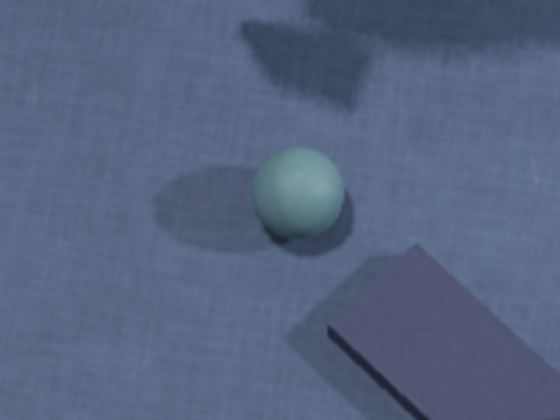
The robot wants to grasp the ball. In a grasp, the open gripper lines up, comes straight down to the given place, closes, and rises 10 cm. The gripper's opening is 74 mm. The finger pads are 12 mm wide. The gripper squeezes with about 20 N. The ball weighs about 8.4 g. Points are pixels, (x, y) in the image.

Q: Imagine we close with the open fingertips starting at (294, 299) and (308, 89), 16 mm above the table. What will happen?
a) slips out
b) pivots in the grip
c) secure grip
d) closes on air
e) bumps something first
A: c
